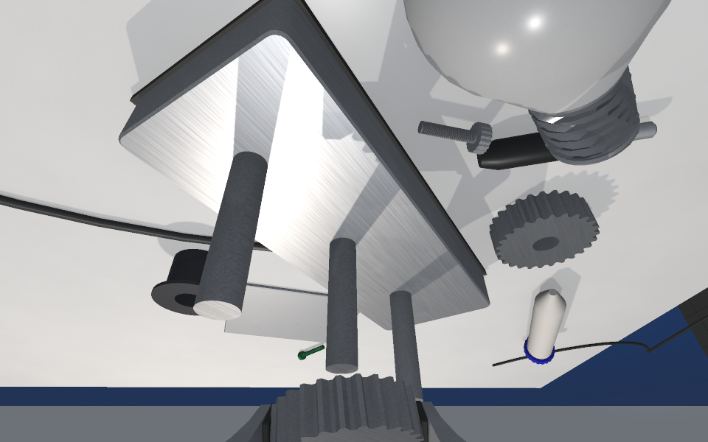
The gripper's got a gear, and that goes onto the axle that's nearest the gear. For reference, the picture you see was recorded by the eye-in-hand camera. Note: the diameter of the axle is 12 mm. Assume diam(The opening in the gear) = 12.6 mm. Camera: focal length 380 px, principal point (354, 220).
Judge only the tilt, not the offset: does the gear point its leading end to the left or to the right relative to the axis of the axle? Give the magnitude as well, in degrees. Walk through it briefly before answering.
Leading end at (343, 405)
10 mm back along its center line: (346, 436)
If it were straight, that would be at (343, 437)
The difference has a component of 3.0 px to the right
At about 3.05 px/mm, that's 3.0 / 3.05 = 1.0 mm
Its tail end leans asin(1.0 / 10) = 6° that way, so its leading end points to the left
Final answer: 6° left

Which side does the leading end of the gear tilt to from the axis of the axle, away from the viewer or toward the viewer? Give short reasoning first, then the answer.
If it were straight, the gear would be seen about 78° from end-on
It's seen about 71° from end-on
Its tail end leans 78 - 71 = 7° toward the viewer, so its leading end points away from the viewer
Final answer: away

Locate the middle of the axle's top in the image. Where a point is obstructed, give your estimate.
(341, 369)

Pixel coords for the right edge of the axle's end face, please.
(358, 369)

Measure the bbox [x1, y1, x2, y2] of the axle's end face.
[325, 363, 358, 373]

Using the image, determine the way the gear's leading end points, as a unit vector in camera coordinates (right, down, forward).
[-0.12, -0.70, 0.71]

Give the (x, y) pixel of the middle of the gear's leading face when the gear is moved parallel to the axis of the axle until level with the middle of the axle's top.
(343, 368)
